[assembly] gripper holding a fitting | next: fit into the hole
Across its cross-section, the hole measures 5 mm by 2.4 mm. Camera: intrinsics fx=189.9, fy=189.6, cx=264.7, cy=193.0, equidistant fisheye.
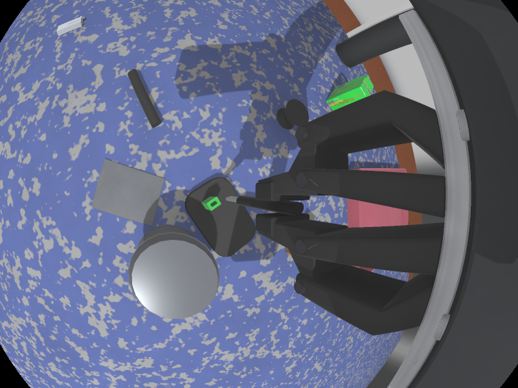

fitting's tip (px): (228,198)
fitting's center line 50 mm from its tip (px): (281,206)
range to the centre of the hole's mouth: 13.4 cm
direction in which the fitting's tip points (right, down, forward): [-0.66, -0.06, 0.75]
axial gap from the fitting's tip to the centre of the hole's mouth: 6 mm
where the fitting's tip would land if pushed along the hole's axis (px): (225,198)

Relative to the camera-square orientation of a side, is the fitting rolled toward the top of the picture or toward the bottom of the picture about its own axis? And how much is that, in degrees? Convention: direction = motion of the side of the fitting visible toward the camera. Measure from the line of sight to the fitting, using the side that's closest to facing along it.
Unclear from this view: probably between 9° down and 46° down. A closer look or another angle would help.

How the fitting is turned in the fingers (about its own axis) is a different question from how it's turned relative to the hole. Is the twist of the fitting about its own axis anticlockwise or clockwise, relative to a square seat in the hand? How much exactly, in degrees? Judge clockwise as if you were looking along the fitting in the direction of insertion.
Hard to tell from this view: probably between 3° anticlockwise and 40° anticlockwise. A closer look or another angle would help.

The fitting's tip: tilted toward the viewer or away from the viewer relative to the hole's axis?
toward

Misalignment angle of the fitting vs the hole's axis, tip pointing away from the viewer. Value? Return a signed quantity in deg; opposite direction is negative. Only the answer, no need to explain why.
-10

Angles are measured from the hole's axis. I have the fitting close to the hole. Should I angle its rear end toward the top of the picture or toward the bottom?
Top

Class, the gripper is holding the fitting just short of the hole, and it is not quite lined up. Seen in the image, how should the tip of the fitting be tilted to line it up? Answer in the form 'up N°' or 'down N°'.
down 3°

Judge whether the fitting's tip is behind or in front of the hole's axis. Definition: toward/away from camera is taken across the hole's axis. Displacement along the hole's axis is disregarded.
behind

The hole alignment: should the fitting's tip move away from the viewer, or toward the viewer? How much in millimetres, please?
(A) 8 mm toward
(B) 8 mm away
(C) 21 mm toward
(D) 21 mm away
A

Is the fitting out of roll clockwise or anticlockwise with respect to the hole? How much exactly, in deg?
Unclear from this view: probably between 34° clockwise and 4° anticlockwise. I'd look again from closer, or from another side.
